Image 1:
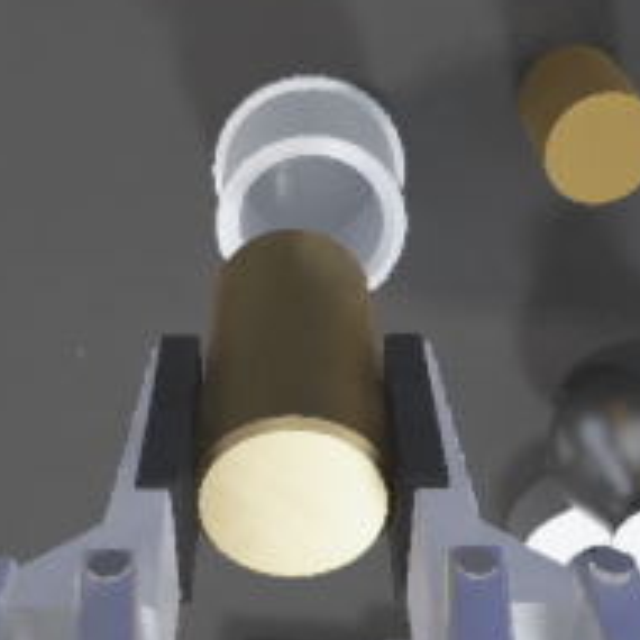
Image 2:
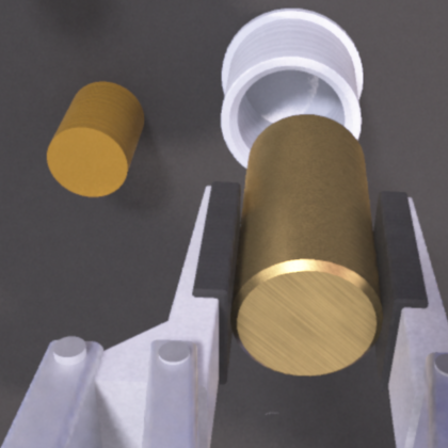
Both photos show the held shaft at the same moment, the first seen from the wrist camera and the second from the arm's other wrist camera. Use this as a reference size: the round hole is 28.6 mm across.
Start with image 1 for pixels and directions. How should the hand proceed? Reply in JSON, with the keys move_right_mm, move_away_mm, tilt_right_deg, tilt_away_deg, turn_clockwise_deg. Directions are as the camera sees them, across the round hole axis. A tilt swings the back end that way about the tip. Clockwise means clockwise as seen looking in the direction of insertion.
{"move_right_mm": 3.9, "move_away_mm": -1.9, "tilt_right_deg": 0, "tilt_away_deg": 0, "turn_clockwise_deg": 0}
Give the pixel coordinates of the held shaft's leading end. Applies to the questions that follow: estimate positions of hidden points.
(292, 297)
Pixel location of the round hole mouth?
(311, 228)
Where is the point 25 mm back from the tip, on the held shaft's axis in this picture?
(292, 373)
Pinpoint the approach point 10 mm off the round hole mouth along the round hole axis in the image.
(312, 251)
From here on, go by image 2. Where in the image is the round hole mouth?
(291, 124)
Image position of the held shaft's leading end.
(306, 164)
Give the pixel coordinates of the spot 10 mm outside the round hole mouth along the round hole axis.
(290, 142)
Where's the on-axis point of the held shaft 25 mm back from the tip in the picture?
(306, 223)
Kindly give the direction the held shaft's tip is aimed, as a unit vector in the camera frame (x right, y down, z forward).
[-0.01, -0.61, 0.80]
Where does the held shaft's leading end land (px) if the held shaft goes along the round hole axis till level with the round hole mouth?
(306, 118)
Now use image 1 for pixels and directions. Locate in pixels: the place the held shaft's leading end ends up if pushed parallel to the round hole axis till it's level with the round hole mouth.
(291, 238)
